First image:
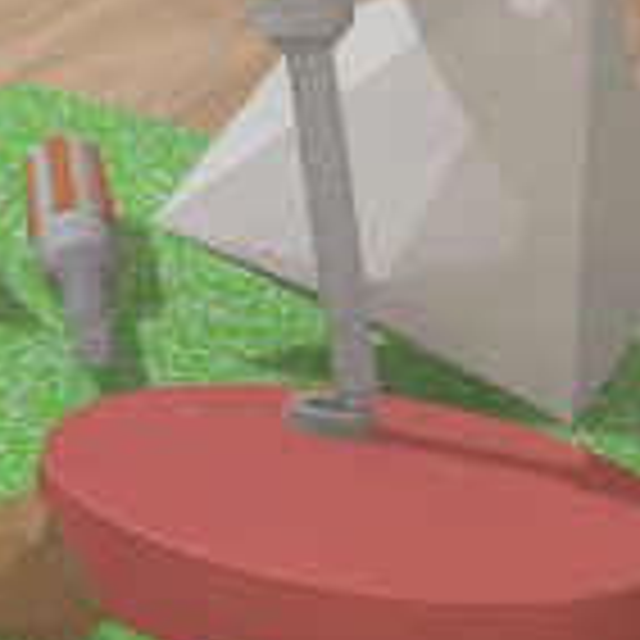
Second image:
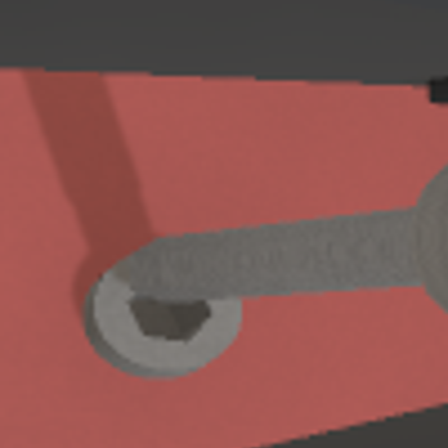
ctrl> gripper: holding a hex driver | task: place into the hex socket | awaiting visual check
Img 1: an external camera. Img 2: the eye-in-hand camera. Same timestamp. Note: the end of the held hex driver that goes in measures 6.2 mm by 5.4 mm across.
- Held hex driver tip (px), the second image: (159, 270)
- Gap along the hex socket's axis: 2.0 mm
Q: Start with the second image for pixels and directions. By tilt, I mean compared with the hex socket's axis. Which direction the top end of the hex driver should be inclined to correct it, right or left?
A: It should be inclined to the left.
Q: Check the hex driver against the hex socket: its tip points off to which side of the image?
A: Left
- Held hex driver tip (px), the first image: (357, 394)
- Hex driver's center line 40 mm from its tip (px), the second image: (411, 246)
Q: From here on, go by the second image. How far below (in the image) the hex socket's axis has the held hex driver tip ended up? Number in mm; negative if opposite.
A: -2.3
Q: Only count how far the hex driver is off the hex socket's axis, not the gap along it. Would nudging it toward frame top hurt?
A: Yes
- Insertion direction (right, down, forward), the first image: [-0.15, 0.95, 0.27]
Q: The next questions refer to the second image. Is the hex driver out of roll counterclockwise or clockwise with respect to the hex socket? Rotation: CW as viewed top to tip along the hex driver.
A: Clockwise
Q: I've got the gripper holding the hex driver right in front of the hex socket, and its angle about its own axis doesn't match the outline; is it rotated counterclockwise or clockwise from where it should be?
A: It's rotated 11.4° clockwise from where it should be.
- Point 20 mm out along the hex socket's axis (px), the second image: (261, 240)
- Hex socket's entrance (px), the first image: (330, 405)
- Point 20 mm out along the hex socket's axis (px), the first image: (351, 262)
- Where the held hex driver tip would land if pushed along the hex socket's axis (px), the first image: (355, 408)
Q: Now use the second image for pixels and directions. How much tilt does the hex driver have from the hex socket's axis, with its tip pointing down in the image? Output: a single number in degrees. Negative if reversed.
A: -12.0
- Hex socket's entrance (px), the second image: (170, 308)
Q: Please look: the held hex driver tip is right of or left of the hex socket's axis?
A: Left
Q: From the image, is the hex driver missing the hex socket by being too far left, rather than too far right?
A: Yes
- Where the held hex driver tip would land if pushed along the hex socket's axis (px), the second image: (151, 277)
